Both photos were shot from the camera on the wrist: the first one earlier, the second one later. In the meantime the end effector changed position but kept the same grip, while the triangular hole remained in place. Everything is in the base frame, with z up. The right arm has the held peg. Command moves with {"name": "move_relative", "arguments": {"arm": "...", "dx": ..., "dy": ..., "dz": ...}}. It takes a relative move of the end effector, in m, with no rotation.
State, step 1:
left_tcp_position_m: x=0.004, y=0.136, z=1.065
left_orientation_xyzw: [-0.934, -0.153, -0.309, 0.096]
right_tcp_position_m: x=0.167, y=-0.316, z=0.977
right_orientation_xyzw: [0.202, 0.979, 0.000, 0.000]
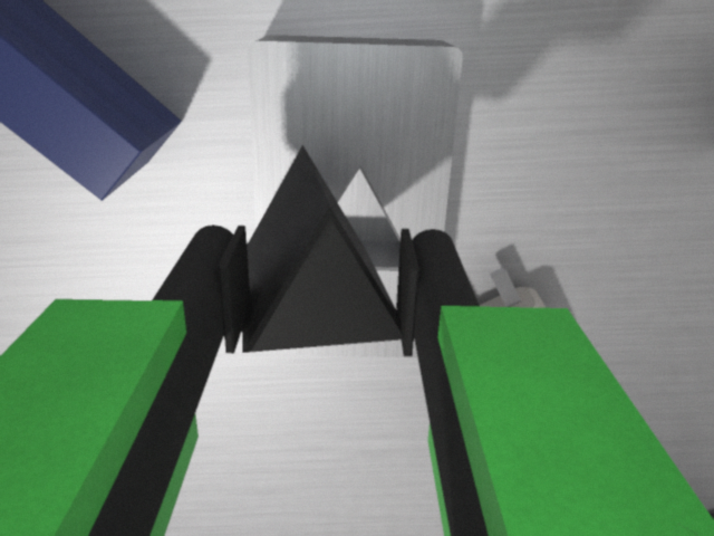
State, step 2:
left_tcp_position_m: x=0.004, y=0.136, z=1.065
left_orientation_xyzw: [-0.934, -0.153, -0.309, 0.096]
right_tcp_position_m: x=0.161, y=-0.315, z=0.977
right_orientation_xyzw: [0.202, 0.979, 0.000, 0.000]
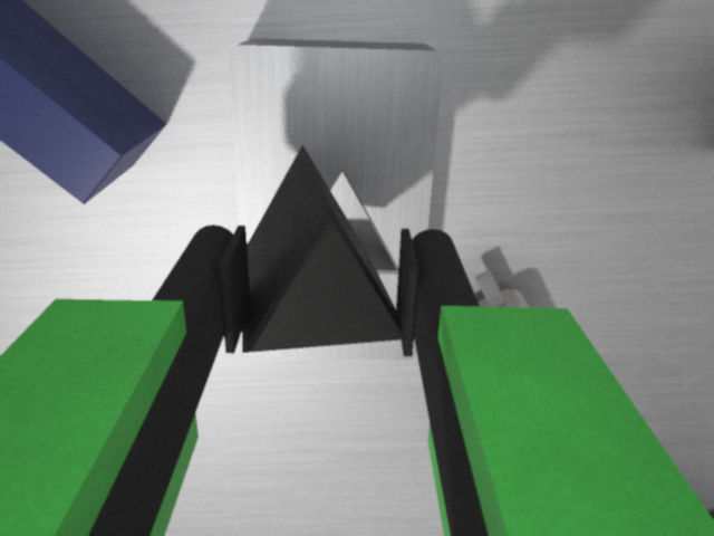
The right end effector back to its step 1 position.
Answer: {"name": "move_relative", "arguments": {"arm": "right", "dx": 0.006, "dy": -0.001, "dz": 0.000}}
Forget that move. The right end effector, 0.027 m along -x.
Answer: {"name": "move_relative", "arguments": {"arm": "right", "dx": -0.027, "dy": 0.000, "dz": 0.000}}
